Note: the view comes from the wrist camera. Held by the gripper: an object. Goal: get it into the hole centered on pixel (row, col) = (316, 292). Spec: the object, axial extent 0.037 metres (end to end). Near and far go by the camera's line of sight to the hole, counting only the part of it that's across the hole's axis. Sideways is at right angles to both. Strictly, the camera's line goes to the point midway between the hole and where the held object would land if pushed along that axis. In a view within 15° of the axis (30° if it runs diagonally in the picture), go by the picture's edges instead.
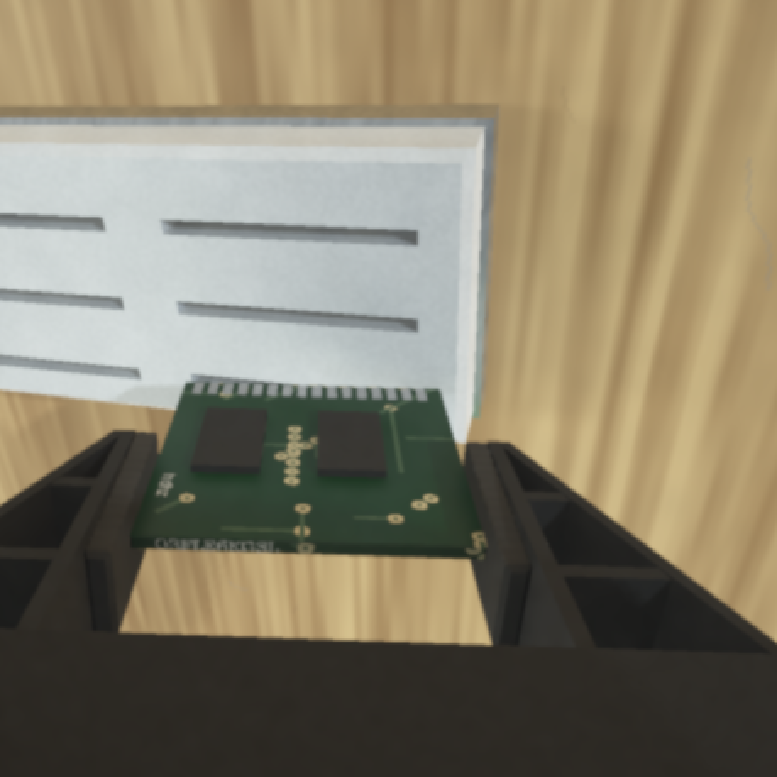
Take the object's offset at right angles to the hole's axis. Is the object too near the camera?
No
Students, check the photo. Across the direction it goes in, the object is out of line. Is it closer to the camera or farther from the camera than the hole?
Farther
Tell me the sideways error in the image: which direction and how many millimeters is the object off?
Right, 7 mm
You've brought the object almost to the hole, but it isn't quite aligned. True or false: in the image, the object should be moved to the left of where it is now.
True
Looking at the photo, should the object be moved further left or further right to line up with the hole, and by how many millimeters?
Further left, 7 mm
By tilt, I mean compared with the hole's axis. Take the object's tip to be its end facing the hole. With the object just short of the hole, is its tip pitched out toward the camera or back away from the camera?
Back away from the camera
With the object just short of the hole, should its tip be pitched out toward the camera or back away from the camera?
Out toward the camera
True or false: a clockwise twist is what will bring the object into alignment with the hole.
False
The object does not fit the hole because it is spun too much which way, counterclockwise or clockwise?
clockwise
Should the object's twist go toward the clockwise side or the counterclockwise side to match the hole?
counterclockwise
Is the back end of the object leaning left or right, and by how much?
Right, 10°
